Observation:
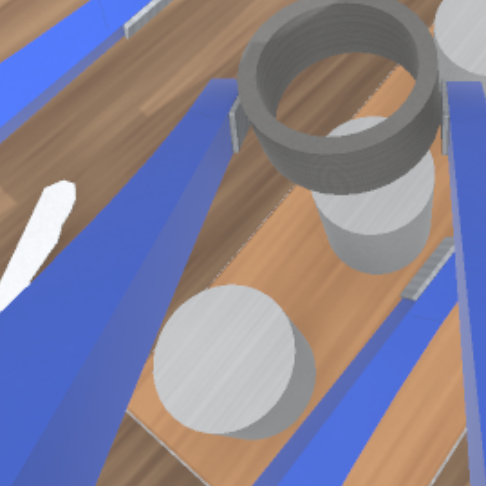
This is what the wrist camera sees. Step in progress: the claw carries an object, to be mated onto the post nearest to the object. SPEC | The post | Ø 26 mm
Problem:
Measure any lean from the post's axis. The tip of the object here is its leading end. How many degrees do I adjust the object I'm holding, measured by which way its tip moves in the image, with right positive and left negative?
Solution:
-3°
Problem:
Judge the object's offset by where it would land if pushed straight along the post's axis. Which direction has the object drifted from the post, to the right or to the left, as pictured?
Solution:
It has drifted to the left.
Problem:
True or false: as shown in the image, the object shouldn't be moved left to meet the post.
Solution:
True
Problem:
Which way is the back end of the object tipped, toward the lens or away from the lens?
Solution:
Away from the lens
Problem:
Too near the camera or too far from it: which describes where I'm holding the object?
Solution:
Too far from it.
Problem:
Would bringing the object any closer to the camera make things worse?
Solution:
No
